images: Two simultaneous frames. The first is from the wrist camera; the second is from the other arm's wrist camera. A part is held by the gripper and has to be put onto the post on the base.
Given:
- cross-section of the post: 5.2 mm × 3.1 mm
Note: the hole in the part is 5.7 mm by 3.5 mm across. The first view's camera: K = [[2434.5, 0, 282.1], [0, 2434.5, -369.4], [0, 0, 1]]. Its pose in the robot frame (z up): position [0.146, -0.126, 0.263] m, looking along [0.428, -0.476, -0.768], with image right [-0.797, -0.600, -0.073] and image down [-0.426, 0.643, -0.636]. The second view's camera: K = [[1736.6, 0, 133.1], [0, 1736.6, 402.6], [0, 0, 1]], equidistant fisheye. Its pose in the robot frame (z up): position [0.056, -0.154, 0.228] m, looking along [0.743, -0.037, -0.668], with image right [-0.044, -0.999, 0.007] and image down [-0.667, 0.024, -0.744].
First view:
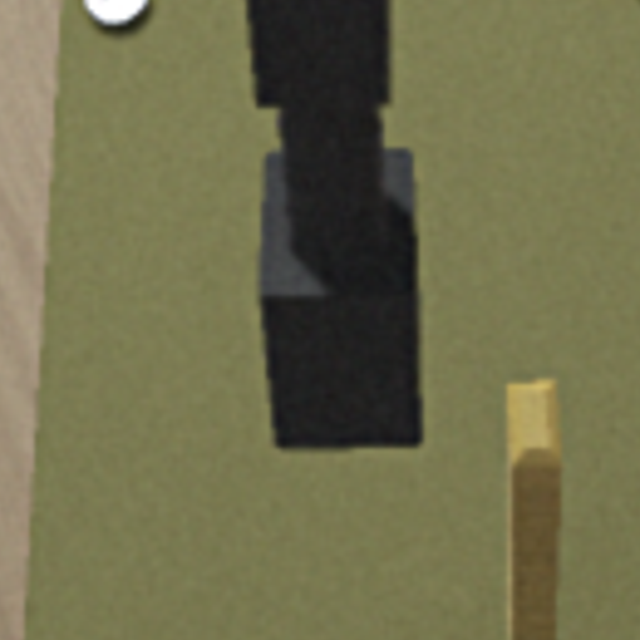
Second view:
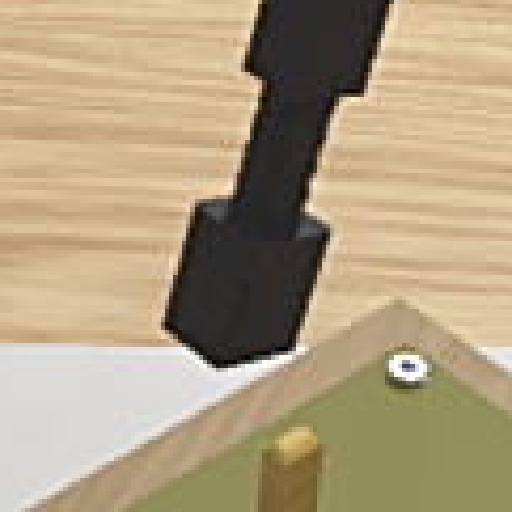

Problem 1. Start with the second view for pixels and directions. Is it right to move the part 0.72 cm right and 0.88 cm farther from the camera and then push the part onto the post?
Not yet. That move goes the wrong way. Swing the part's rear end 11° left and 11° closer to the camera, pivoting on its bottom. Shift the part 0.72 cm right and 0.88 cm closer to the camera. Then slide it straight on.
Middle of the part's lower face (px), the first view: [348, 376]
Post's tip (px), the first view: [534, 418]
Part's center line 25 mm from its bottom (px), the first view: [327, 83]
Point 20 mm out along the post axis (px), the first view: [536, 279]
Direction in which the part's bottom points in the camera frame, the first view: [0.06, 0.82, 0.57]
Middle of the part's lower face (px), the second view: [227, 340]
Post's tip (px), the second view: [294, 439]
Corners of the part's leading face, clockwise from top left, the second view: [157, 327], [237, 309], [296, 353], [216, 374]
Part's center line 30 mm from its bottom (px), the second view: [309, 62]
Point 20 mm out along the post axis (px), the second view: [309, 275]
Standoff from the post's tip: 0.45 cm
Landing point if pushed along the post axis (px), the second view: [225, 374]
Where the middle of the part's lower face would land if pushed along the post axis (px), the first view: [352, 404]
